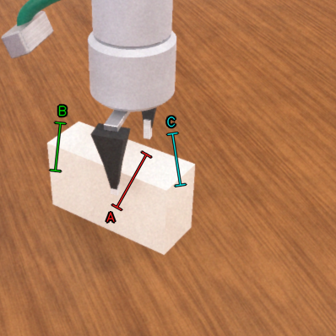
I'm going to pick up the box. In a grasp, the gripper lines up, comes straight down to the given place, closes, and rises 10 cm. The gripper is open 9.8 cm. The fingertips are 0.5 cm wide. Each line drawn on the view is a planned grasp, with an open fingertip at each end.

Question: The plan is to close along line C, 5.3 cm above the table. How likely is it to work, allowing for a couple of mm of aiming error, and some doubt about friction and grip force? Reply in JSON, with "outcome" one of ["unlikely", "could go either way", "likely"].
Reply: {"outcome": "unlikely"}
